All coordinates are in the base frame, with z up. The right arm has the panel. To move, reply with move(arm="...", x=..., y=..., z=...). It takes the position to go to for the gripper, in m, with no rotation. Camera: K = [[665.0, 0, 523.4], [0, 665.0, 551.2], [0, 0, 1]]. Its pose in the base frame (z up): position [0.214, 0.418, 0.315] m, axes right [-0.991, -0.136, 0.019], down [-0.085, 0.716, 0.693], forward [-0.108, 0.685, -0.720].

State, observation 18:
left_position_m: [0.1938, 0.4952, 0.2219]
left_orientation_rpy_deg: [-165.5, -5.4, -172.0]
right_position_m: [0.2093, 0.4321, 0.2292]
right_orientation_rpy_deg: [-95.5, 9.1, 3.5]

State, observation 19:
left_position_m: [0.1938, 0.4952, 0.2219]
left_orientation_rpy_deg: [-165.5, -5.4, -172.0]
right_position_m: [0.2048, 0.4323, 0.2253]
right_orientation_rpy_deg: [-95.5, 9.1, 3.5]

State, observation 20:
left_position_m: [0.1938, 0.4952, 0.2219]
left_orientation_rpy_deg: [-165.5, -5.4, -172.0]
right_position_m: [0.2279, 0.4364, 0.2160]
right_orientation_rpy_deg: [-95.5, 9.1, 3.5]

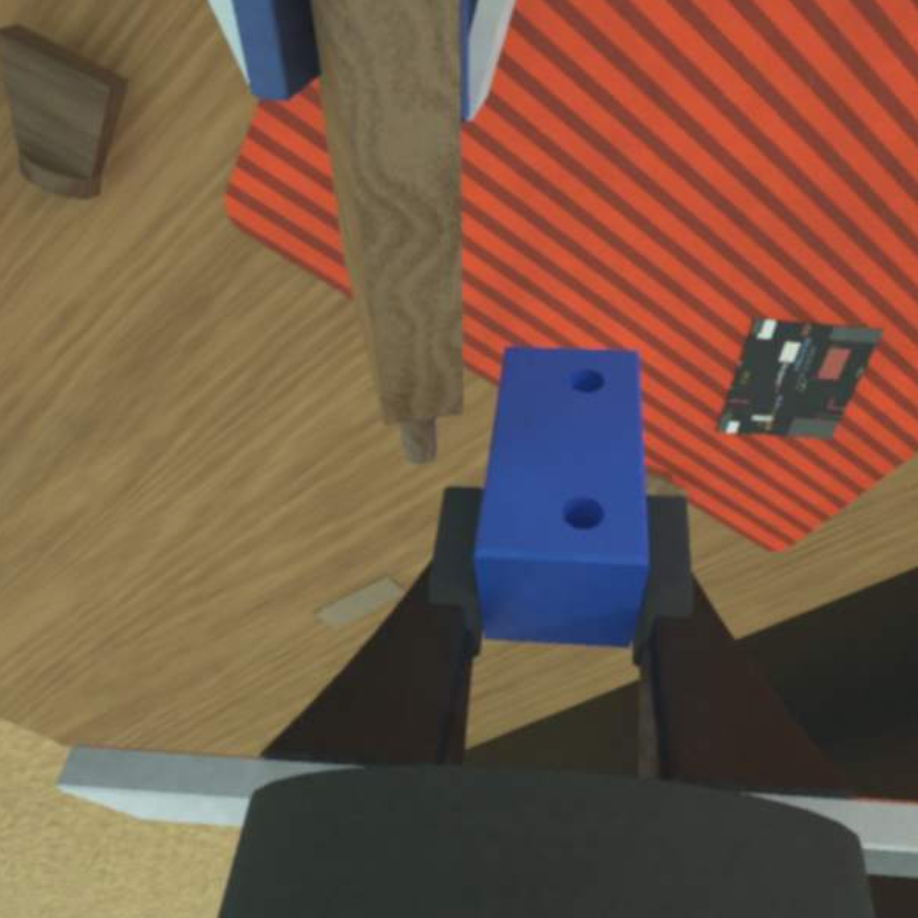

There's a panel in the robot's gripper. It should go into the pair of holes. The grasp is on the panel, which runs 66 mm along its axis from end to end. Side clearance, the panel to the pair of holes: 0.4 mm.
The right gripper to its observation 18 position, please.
move(arm="right", x=0.2093, y=0.4321, z=0.2292)

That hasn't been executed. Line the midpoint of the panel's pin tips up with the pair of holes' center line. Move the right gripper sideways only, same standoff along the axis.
move(arm="right", x=0.1970, y=0.4335, z=0.2273)
